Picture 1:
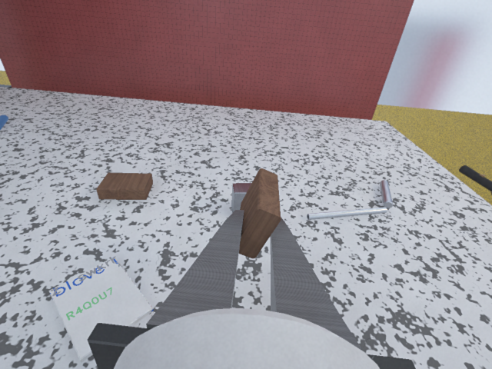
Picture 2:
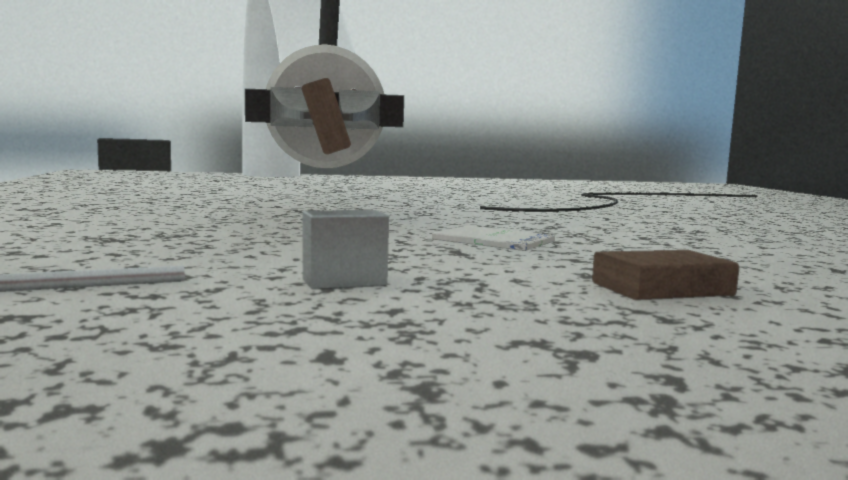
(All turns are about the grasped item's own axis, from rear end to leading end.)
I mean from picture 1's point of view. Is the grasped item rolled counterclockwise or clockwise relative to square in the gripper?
Clockwise

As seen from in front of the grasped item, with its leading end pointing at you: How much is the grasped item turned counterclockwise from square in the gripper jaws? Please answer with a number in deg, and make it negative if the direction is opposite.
19

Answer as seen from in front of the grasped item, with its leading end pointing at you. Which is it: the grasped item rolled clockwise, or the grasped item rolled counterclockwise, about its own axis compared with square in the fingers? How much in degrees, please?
Counterclockwise, 19°

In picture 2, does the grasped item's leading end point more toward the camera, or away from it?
Toward
